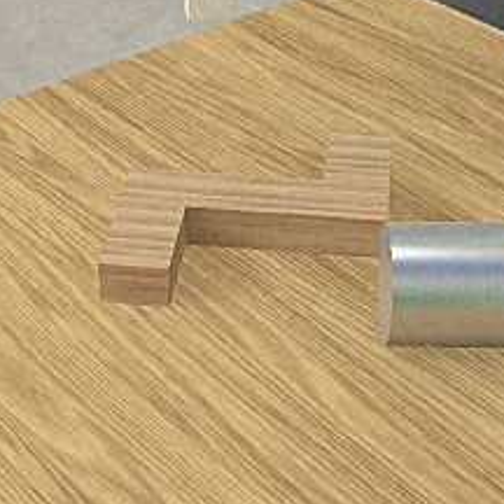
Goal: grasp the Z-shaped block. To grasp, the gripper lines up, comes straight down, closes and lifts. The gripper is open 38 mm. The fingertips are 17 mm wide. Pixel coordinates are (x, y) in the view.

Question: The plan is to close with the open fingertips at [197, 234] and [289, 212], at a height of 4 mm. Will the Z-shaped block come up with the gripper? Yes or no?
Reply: No
